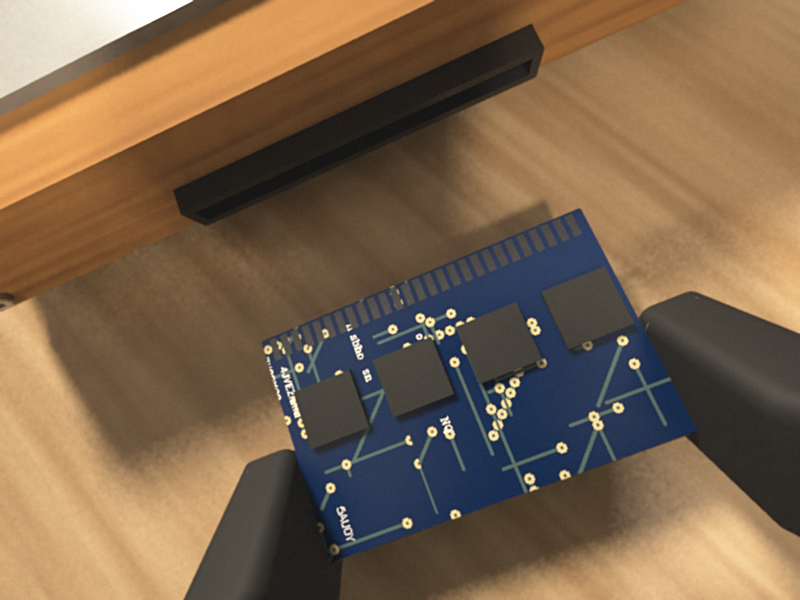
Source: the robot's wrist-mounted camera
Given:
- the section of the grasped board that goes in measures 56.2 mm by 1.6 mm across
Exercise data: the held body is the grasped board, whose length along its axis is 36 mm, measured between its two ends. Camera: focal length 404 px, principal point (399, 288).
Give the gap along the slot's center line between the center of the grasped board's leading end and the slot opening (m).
0.0228 m
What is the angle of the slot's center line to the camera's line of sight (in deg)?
60°
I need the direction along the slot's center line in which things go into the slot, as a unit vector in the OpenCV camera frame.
[-0.36, -0.91, 0.17]
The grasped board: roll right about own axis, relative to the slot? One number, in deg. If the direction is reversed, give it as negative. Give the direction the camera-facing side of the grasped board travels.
0
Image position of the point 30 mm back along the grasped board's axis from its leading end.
(489, 459)
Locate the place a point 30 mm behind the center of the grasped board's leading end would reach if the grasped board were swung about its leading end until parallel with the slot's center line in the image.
(488, 457)
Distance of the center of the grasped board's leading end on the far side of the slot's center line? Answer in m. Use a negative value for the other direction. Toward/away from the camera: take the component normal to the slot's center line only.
0.0050
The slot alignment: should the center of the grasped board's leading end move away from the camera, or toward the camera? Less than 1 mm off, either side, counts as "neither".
Toward
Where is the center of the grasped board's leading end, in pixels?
(415, 277)
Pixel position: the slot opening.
(359, 144)
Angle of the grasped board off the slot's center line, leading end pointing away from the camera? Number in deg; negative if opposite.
2
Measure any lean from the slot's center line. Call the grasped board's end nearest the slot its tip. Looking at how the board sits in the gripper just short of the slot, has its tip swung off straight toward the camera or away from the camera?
Its tip has swung 2° away from the camera.
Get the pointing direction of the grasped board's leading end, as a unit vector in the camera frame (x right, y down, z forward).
[-0.36, -0.91, 0.21]
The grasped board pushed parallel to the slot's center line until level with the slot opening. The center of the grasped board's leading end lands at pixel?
(366, 158)
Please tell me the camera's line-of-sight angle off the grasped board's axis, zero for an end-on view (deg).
77°
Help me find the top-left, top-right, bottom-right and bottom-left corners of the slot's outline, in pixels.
(194, 213), (533, 58), (528, 75), (208, 220)
